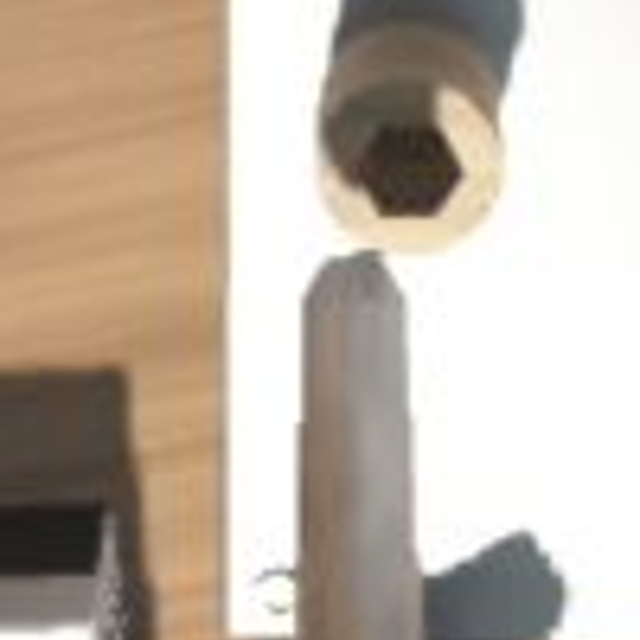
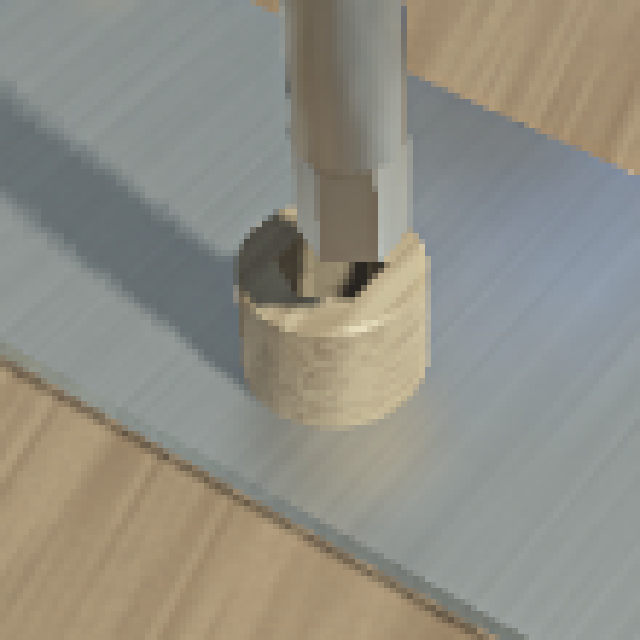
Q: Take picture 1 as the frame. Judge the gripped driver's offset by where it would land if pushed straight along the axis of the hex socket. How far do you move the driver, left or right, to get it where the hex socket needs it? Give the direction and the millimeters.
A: 4.6 mm right
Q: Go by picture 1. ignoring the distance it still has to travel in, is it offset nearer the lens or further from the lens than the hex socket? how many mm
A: further from the lens, 5.6 mm
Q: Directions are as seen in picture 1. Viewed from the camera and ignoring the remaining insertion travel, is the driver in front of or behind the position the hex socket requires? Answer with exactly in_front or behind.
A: behind
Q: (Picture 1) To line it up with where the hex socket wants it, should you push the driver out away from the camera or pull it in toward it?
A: Pull in
